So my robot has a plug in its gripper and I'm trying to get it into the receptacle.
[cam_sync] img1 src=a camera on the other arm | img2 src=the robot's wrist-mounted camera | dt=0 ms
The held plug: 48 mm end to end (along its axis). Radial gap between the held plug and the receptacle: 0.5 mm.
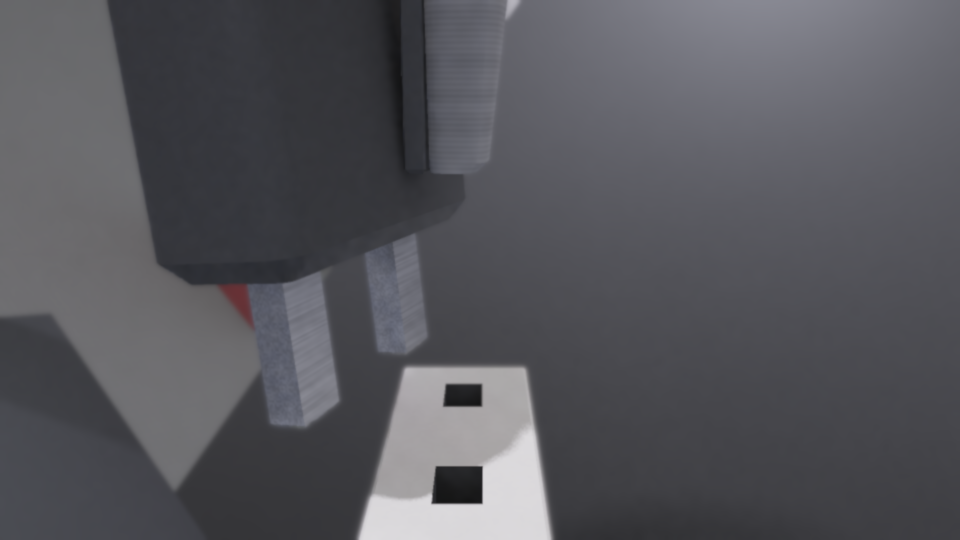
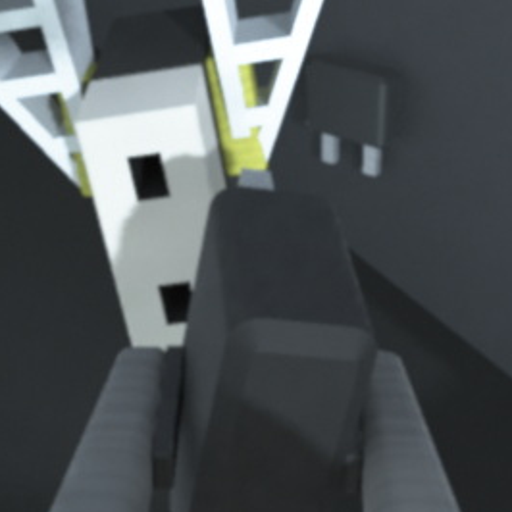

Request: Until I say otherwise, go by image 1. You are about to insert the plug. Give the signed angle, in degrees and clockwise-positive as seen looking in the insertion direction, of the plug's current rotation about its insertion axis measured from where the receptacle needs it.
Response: +20°
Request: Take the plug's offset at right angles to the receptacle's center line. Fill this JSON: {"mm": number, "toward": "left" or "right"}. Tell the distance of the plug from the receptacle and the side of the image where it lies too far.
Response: {"mm": 11.3, "toward": "left"}
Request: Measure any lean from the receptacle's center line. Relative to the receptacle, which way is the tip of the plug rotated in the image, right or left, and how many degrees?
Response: Right, 5 degrees
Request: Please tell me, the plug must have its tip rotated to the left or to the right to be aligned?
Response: To the left.
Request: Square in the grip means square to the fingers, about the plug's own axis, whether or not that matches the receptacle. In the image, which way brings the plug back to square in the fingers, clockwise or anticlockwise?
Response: anticlockwise
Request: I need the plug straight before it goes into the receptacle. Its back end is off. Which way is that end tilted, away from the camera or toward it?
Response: Away from the camera.
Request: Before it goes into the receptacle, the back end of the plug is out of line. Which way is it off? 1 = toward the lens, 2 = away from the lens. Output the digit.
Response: 2
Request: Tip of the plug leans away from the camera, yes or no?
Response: No
